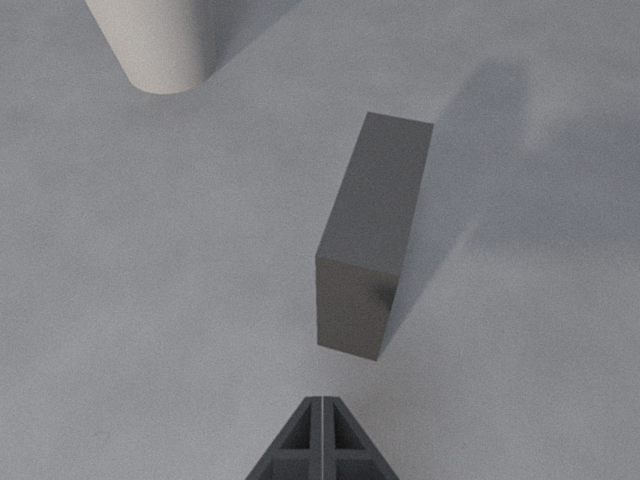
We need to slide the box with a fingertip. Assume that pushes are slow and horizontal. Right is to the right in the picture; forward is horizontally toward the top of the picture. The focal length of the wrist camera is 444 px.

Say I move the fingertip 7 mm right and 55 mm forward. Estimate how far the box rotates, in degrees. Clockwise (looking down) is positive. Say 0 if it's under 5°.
6

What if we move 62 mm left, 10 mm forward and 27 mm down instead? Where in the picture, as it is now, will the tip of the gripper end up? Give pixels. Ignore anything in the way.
[118, 412]
